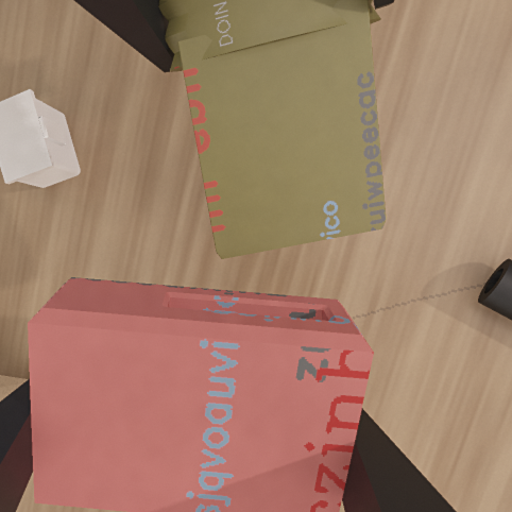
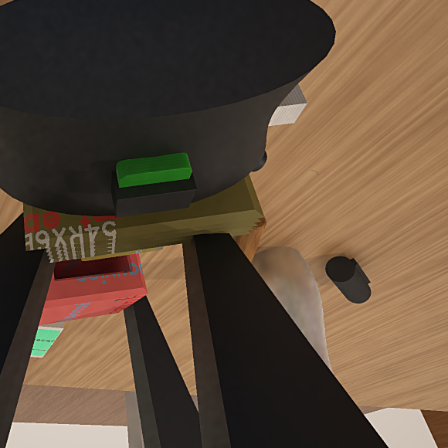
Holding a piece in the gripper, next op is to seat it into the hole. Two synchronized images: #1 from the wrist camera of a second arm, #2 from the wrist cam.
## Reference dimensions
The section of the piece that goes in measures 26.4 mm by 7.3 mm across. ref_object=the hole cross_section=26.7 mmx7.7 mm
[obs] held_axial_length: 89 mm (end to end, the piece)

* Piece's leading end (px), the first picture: [298, 241]
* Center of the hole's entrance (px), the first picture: [247, 305]
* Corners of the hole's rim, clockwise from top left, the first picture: [170, 293], [324, 305], [331, 319], [166, 305]
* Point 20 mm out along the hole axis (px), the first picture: [263, 180]
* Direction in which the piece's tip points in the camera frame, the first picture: [0.20, 0.92, 0.34]
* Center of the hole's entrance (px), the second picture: [92, 263]
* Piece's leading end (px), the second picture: [120, 245]
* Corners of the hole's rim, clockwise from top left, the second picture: [51, 256], [126, 248], [130, 269], [55, 279]
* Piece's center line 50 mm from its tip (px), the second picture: [129, 169]
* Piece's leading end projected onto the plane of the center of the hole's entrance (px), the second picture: [110, 255]
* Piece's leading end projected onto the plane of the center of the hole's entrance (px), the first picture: [288, 306]
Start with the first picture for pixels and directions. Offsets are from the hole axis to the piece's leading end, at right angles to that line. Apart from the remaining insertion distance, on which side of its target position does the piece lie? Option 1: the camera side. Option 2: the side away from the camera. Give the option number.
2
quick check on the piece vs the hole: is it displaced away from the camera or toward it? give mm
away from the camera, 2.6 mm
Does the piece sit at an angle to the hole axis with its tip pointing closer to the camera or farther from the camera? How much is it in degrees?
Closer, 1.2 deg
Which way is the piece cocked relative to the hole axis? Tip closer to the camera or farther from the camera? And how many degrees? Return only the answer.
Closer, 1.2 deg
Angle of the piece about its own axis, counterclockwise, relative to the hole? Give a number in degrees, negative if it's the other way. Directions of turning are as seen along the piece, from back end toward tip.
-2.6
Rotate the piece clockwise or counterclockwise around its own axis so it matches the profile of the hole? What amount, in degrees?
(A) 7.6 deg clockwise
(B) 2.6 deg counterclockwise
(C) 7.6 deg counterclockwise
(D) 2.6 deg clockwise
B
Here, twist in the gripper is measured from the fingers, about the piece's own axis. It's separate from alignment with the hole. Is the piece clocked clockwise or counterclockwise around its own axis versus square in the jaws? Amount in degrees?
Counterclockwise, 14.3 deg
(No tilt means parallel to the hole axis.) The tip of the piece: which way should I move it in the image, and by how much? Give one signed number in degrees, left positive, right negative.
16.1°
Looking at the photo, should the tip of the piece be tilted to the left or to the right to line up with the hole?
To the left.
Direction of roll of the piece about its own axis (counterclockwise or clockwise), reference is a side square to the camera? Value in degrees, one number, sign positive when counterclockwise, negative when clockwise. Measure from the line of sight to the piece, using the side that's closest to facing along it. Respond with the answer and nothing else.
3.2
